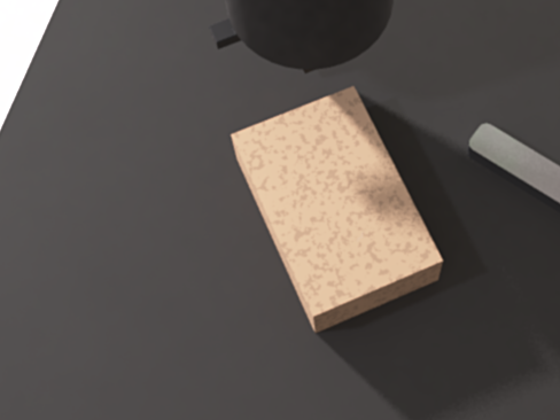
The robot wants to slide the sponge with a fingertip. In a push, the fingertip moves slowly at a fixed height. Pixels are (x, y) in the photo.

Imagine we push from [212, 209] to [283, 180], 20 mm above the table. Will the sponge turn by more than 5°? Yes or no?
Yes
